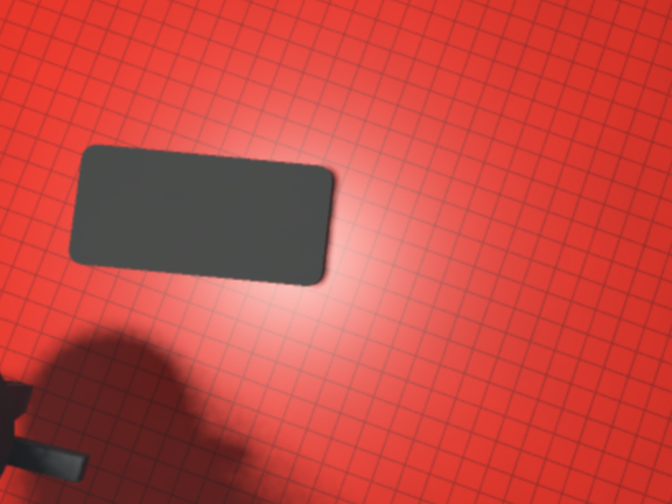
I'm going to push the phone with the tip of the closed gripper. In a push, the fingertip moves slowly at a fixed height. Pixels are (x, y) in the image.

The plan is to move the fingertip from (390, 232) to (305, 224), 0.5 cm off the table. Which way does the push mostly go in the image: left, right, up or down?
left

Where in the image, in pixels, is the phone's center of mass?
(203, 215)

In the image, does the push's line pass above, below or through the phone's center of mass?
Through it

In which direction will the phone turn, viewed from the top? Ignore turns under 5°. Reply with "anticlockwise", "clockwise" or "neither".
neither
